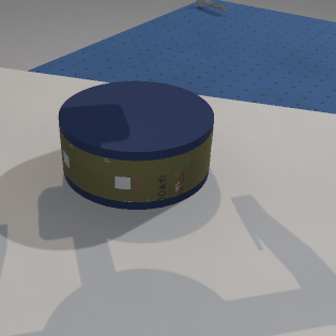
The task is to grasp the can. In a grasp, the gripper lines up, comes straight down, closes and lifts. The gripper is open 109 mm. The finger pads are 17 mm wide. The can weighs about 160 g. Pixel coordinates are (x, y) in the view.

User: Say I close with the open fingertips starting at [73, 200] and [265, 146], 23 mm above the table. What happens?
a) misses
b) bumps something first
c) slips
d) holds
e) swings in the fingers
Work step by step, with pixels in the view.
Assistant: Way in: clear.
The fingers overlap it by 12 mm from their tips.
They meet a corner or a slope.
That's too steep for friction to hold.
Answer: c
